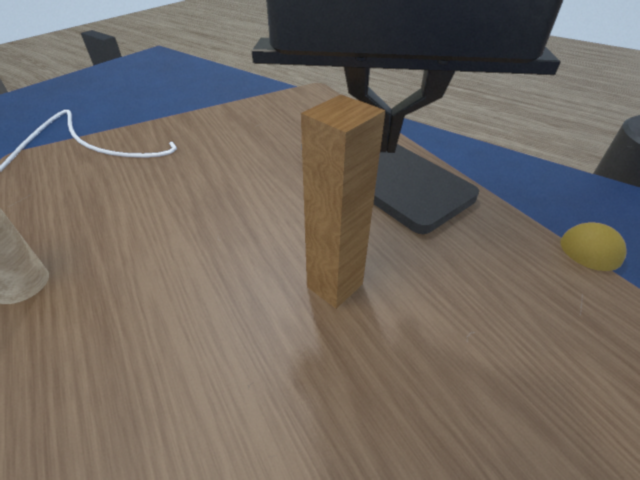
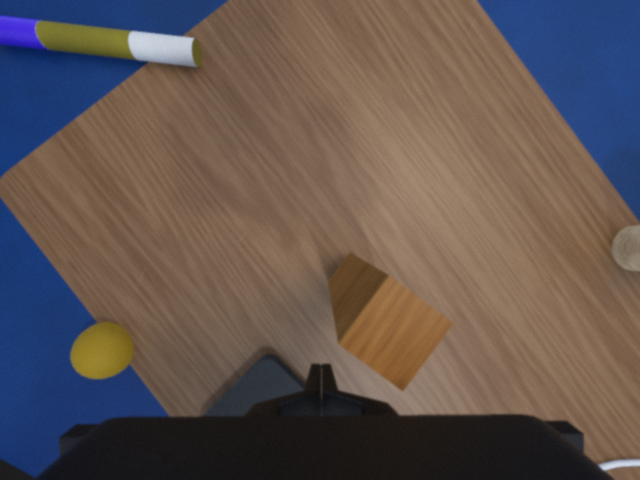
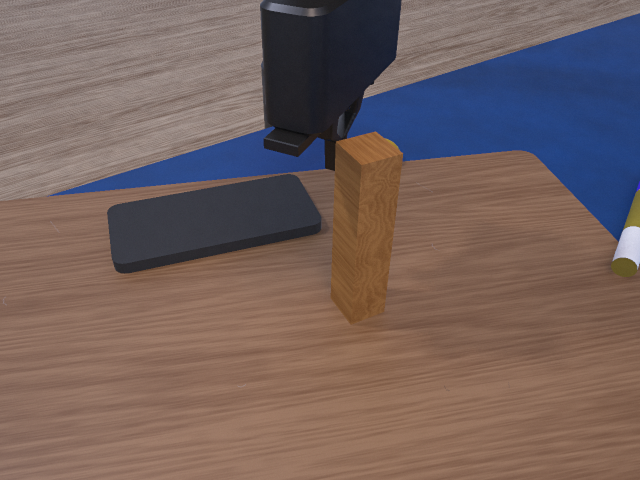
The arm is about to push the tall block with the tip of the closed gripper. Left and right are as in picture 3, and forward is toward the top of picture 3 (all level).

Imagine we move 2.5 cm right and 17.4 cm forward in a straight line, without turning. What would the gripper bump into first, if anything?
Nothing
